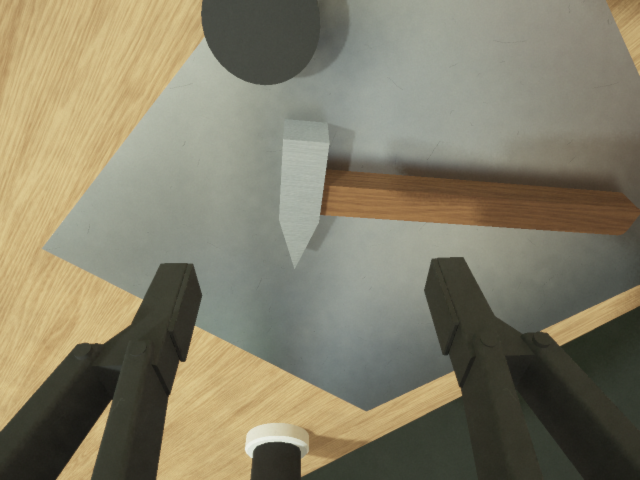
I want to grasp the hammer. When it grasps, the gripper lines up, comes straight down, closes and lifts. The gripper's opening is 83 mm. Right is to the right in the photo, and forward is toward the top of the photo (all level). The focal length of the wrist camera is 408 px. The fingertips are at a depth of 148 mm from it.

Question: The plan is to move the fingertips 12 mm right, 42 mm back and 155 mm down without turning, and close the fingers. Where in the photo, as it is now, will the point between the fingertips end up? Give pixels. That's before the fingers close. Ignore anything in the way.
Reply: (327, 161)

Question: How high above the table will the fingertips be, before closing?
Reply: 2 mm

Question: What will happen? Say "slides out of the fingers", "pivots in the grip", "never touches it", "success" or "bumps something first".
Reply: success
